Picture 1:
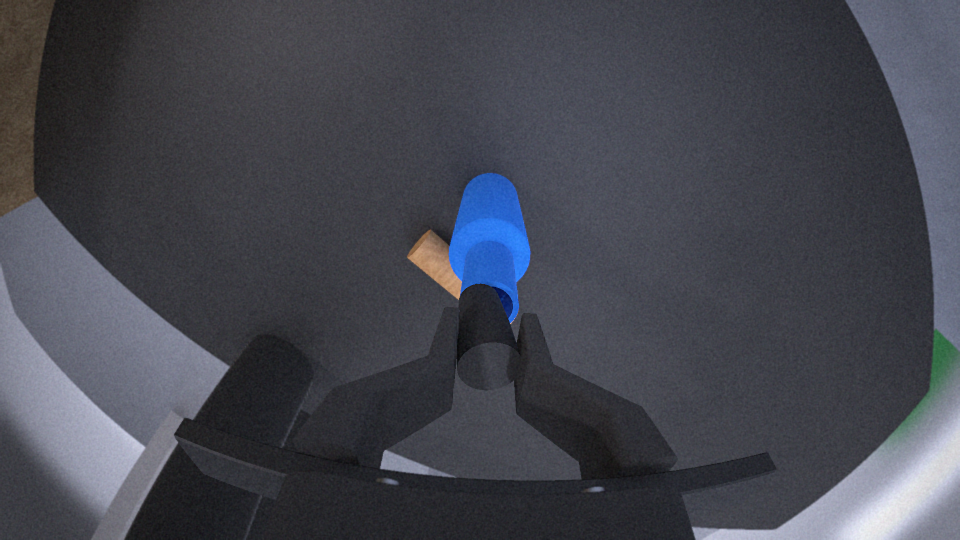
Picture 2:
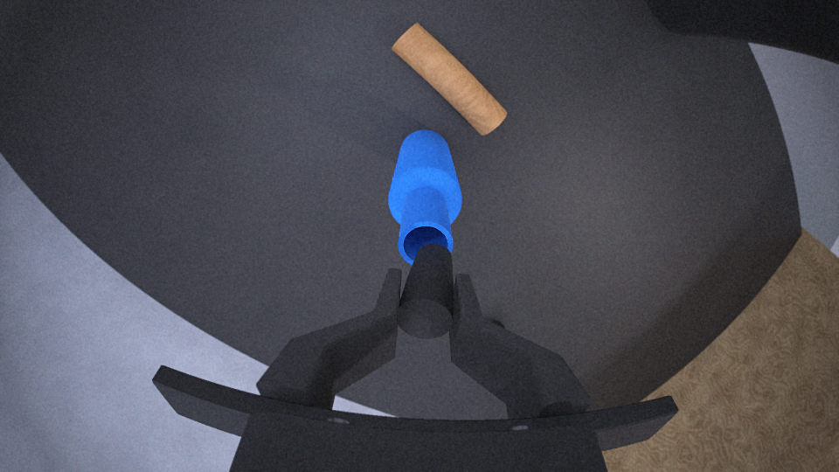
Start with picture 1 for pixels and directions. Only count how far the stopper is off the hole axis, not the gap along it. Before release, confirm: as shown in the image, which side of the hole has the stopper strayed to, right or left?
Left

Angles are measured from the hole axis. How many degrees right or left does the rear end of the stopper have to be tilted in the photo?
7° left.

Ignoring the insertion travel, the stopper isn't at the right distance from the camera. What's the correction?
Move it farther from the camera.

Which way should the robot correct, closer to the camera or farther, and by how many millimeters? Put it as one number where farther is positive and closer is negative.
+4 mm

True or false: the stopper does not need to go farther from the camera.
False
